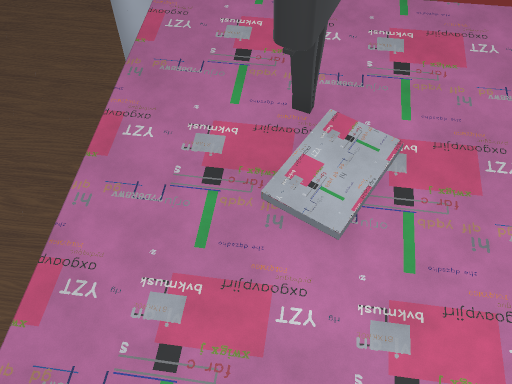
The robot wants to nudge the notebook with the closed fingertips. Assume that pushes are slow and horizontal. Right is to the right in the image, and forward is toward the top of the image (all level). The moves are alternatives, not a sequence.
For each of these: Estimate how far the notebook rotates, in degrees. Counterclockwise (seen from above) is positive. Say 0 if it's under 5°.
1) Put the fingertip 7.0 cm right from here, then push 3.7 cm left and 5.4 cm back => 11
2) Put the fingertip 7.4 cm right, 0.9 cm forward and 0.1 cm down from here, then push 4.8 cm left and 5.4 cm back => 14
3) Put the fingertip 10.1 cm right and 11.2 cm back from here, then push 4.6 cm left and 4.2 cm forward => 27
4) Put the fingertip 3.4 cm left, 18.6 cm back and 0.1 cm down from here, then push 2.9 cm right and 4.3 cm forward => 0
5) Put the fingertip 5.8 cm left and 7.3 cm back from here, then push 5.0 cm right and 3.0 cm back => 15
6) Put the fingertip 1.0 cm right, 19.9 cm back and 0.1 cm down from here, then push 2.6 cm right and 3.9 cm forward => 10
